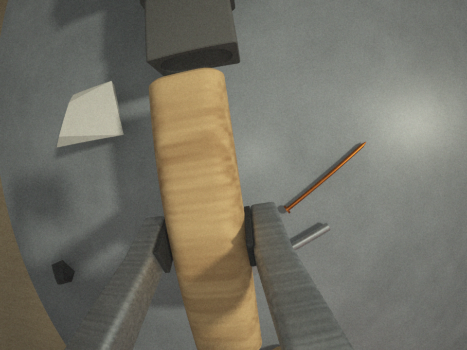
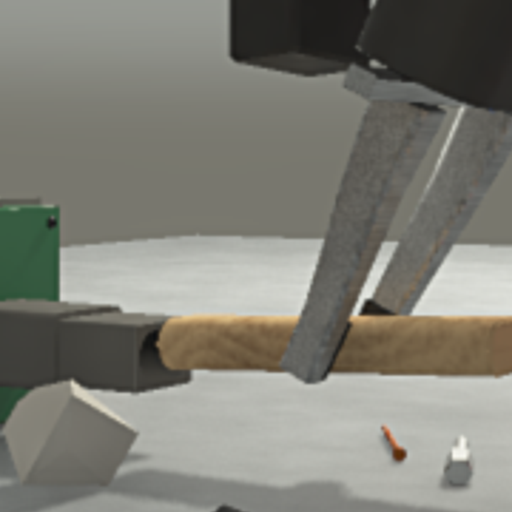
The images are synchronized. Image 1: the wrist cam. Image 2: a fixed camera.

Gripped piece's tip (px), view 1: (185, 79)
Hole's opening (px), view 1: (196, 61)
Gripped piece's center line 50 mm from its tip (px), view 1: (204, 219)
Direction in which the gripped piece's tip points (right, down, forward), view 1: [-0.14, -0.99, -0.03]
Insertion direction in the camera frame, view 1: [-0.14, -0.99, -0.08]
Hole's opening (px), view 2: (164, 354)
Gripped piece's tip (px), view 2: (181, 341)
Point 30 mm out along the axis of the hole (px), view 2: (247, 361)
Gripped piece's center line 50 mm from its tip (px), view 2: (324, 344)
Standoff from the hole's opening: 8.5 mm
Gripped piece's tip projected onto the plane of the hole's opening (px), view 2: (158, 340)
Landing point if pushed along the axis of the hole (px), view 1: (183, 58)
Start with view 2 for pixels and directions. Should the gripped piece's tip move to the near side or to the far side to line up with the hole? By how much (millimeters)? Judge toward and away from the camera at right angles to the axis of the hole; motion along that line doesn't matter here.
Far side, 4.4 mm
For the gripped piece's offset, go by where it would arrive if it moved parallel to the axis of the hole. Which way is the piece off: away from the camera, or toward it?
toward
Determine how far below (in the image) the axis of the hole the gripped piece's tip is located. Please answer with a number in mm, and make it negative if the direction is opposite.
-4.3
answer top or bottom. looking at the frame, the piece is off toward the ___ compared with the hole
top
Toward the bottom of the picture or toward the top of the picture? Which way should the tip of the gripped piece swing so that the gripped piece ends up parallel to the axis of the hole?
Up
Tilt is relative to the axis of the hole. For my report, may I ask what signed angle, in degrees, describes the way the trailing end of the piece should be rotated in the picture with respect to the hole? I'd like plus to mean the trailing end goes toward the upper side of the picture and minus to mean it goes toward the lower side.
-3°
